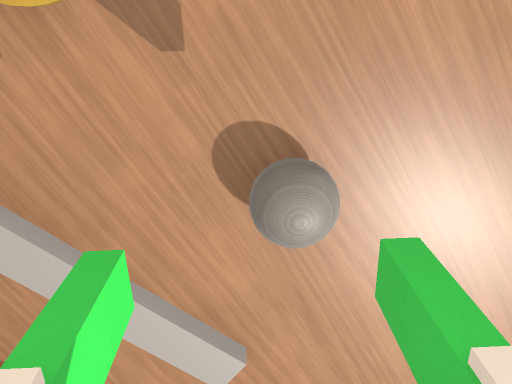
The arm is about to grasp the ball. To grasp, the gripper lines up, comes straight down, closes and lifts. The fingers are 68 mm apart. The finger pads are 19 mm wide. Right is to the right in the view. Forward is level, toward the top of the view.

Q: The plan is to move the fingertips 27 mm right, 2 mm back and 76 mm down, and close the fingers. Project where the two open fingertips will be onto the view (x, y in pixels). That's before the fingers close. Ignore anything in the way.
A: [234, 184] and [383, 178]

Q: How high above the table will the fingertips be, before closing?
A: 34 mm

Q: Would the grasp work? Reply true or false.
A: false
